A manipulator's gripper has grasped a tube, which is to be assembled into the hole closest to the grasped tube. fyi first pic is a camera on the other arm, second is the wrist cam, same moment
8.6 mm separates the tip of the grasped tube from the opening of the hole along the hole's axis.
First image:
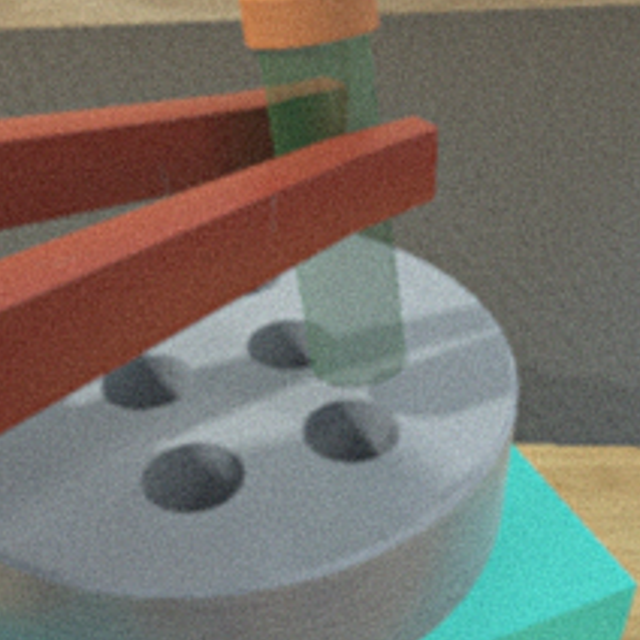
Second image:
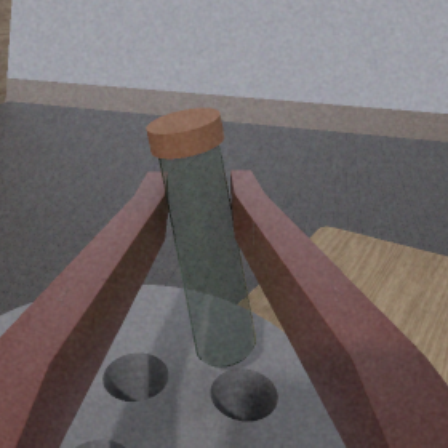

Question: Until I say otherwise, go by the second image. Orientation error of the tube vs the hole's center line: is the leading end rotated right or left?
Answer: Right

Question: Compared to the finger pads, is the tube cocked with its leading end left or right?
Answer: Right

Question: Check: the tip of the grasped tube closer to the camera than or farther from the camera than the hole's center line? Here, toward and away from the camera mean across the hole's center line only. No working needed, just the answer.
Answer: Farther

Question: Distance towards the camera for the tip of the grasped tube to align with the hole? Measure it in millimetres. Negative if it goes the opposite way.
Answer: 4.8

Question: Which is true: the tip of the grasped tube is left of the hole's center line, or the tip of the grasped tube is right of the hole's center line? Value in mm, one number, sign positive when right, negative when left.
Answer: -4.9

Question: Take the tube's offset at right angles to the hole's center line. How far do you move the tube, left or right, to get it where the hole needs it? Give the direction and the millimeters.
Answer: 4.9 mm right
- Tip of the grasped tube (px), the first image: (360, 367)
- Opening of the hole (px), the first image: (351, 429)
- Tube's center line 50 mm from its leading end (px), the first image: (318, 72)
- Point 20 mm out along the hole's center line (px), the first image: (350, 335)
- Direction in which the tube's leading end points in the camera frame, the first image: [0.13, 0.86, 0.49]
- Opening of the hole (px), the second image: (244, 393)
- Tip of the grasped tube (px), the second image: (226, 346)
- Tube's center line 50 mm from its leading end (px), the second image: (191, 163)
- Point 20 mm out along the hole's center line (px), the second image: (246, 316)
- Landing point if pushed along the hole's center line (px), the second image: (225, 378)
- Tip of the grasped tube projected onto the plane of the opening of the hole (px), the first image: (360, 406)

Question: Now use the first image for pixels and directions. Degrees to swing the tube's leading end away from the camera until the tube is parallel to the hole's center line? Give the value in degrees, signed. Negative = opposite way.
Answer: 10

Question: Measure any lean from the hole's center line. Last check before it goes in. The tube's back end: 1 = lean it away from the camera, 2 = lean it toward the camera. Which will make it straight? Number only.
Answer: 2
